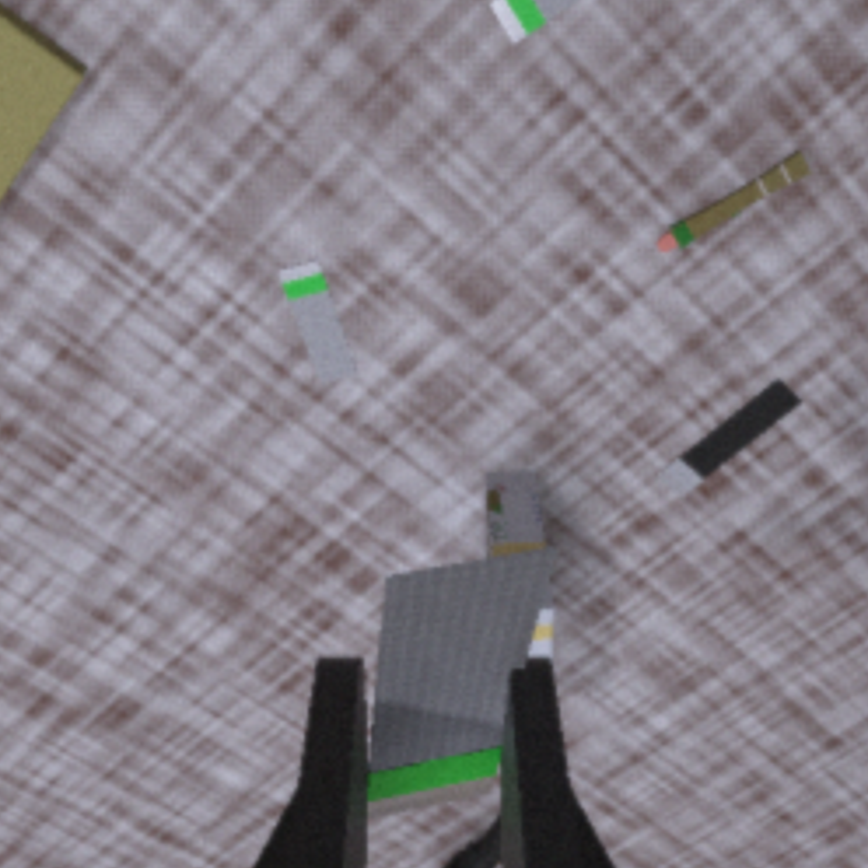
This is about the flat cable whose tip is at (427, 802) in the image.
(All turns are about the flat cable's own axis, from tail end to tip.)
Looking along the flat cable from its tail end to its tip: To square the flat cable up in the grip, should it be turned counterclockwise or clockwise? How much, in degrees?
clockwise, 14.9°
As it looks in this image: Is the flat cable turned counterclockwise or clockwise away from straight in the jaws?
counterclockwise
